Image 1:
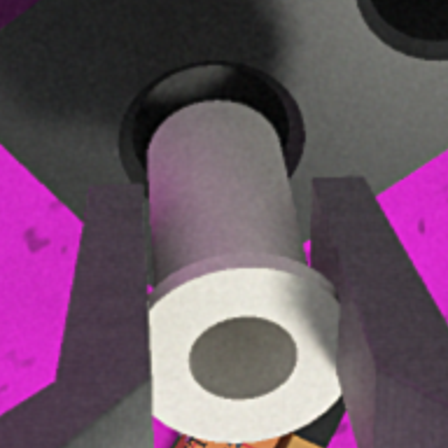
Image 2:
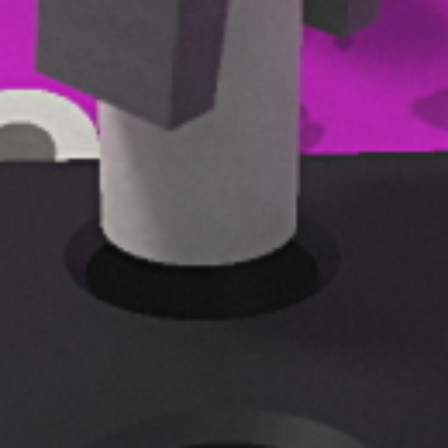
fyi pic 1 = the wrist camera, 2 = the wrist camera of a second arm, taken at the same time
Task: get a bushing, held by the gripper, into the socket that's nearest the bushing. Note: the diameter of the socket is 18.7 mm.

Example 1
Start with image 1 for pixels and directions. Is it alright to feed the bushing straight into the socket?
Yes. It's lined up and straight, so slide it straight in.
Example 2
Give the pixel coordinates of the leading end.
(214, 157)
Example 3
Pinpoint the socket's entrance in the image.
(212, 141)
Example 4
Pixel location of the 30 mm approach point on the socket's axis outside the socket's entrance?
(240, 333)
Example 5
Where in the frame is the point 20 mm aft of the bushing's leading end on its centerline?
(231, 280)
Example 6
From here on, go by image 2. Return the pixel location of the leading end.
(199, 220)
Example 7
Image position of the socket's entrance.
(201, 252)
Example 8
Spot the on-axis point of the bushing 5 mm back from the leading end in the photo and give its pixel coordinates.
(198, 162)
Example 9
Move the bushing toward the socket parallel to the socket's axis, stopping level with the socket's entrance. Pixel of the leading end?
(199, 252)
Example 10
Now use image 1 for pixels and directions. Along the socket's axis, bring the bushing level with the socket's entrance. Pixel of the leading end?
(212, 143)
